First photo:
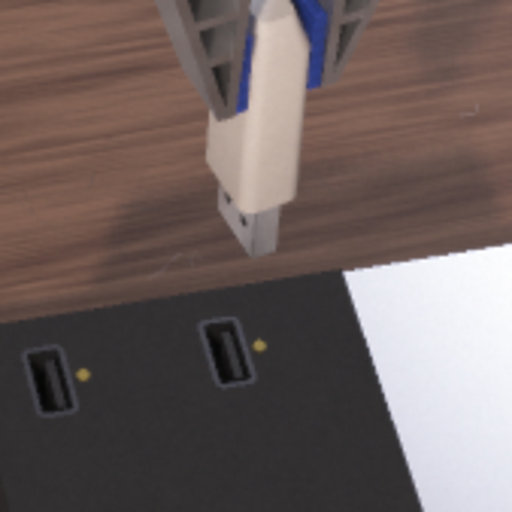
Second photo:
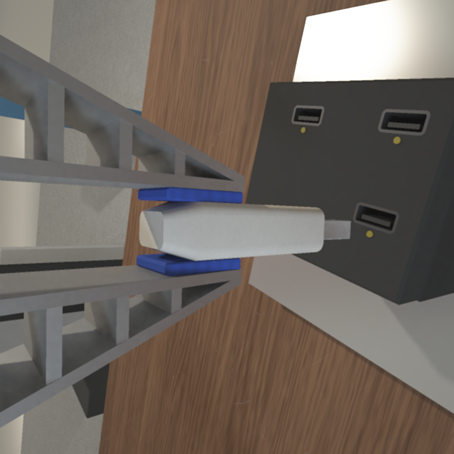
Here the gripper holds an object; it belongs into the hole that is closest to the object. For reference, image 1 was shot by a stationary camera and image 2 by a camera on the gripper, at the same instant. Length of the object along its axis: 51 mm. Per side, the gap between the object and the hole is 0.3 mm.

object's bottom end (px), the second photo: (330, 228)
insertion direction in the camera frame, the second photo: [0.78, 0.01, 0.62]
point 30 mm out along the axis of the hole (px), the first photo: (233, 227)
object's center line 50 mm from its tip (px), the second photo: (154, 229)
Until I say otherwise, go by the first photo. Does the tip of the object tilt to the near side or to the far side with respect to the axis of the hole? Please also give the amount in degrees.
0 deg
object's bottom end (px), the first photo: (246, 229)
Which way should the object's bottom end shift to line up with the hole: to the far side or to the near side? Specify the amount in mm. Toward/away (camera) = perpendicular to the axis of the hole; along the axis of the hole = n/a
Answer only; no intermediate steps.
near side, 3.6 mm
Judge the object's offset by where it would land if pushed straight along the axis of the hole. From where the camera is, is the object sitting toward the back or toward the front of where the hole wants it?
back
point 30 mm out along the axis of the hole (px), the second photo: (314, 213)
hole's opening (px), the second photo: (374, 217)
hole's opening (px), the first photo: (227, 352)
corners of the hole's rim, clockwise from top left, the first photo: (202, 325), (233, 320), (251, 379), (220, 384)
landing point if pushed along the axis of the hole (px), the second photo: (380, 229)
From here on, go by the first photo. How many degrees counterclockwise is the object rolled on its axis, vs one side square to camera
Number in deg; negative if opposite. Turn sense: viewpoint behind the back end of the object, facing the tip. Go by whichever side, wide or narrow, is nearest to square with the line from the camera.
+31
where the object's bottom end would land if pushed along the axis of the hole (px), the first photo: (240, 335)
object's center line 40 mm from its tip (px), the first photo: (261, 50)
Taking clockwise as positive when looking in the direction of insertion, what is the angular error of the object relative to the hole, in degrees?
-13°
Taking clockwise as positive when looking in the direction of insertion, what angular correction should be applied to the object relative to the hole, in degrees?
13°
